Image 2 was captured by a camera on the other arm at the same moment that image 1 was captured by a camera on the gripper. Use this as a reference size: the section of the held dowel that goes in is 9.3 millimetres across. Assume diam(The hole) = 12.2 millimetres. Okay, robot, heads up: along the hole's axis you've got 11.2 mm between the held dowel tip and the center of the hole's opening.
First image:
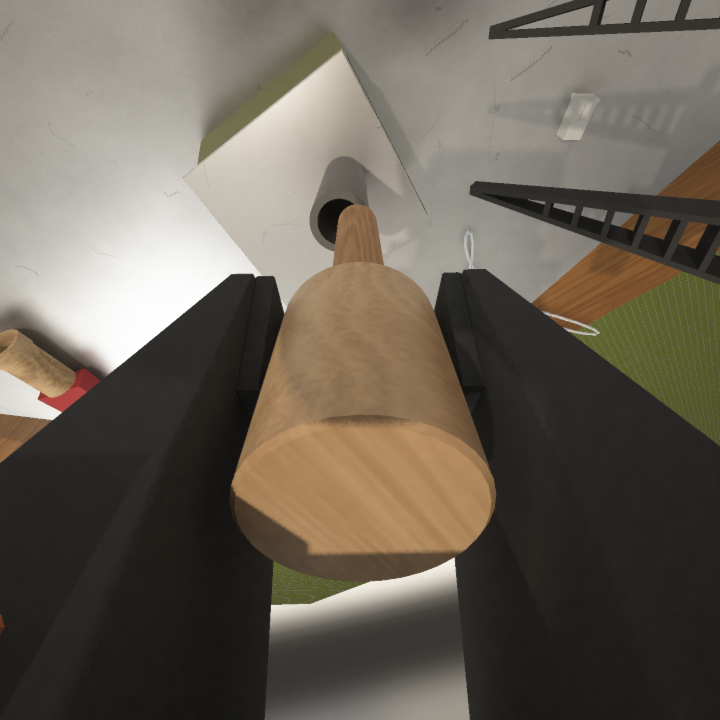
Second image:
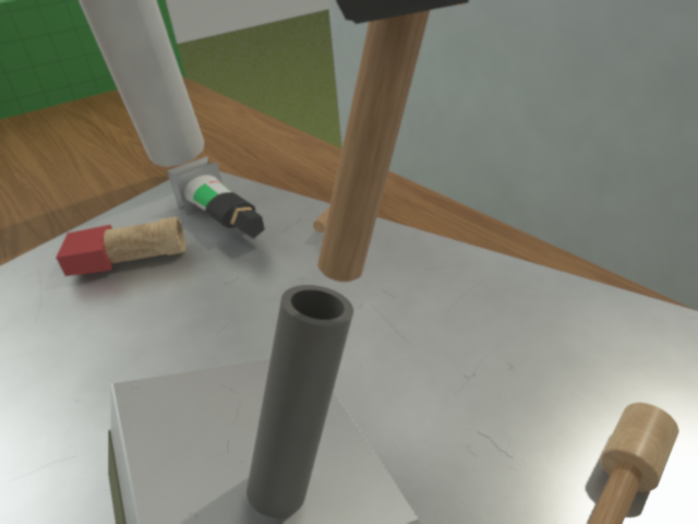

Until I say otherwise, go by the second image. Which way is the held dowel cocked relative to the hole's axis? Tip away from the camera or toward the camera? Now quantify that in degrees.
0°
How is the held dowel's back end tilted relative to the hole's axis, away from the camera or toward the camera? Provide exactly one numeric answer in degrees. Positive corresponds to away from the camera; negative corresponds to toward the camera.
0
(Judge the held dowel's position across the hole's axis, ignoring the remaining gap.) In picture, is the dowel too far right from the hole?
Yes
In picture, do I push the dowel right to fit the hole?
No
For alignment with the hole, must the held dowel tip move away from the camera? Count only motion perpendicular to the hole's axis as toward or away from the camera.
yes
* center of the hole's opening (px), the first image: (339, 222)
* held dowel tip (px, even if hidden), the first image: (357, 223)
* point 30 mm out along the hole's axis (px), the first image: (335, 262)
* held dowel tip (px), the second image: (338, 273)
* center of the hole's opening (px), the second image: (317, 304)
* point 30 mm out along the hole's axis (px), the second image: (345, 176)
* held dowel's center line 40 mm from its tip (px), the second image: (386, 71)
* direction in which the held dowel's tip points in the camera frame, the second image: [-0.21, 0.87, 0.44]
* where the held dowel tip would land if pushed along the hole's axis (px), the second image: (328, 318)
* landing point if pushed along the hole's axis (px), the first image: (357, 211)
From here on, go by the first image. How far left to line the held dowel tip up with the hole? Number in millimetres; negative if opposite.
+4.7
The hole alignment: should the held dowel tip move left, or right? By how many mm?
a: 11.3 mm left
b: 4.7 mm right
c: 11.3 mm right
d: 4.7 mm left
d
